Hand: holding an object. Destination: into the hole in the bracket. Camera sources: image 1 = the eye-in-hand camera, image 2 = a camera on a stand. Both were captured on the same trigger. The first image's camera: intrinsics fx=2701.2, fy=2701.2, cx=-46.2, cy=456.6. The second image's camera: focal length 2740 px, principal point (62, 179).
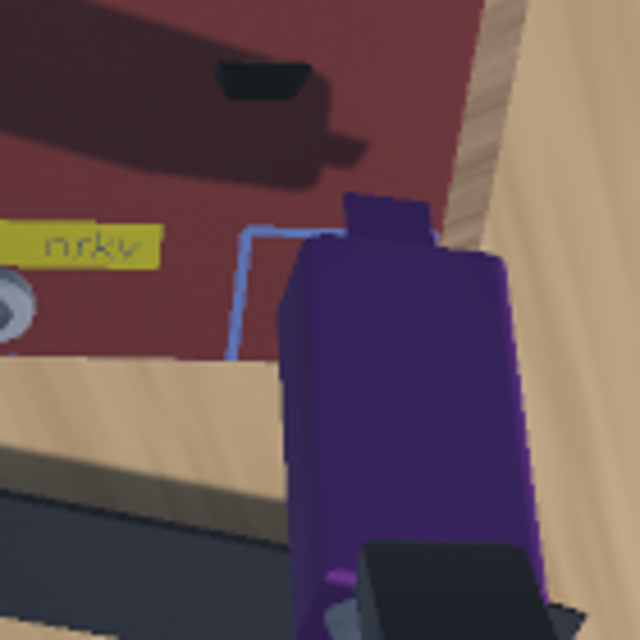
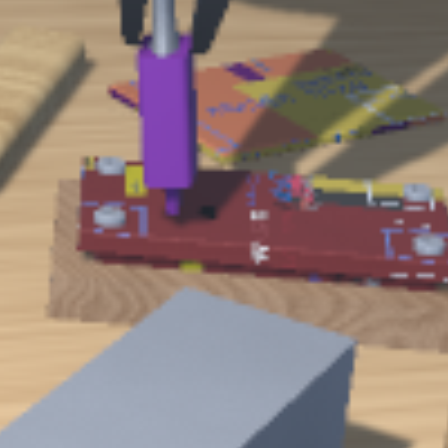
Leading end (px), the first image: (382, 208)
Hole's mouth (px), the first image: (260, 81)
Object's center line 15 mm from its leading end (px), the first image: (398, 391)
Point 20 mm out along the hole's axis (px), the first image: (282, 287)
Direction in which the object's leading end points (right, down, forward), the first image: [0.03, -0.79, 0.62]
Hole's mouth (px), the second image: (208, 212)
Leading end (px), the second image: (173, 209)
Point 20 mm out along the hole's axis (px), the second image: (219, 113)
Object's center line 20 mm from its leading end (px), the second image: (168, 107)
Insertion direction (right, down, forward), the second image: [-0.08, 0.91, 0.40]
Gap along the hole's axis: 3.6 mm
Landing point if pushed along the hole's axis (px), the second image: (171, 227)
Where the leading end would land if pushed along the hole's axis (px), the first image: (376, 173)
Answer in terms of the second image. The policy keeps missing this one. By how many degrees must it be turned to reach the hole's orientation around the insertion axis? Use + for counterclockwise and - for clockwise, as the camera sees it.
7°
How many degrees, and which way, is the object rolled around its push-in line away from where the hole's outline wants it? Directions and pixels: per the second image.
7° clockwise.
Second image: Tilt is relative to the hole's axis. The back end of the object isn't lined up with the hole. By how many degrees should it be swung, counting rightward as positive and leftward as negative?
+8°
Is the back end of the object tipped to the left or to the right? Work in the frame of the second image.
left
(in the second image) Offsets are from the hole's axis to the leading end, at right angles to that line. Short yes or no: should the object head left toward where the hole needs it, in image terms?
No
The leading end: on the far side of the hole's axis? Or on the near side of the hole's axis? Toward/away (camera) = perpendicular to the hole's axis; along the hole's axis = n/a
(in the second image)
Near side
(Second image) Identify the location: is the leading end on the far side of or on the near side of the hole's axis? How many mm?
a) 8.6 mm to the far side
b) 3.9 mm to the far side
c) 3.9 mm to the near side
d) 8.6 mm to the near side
d
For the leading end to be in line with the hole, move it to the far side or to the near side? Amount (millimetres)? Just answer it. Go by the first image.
8.6 mm to the near side
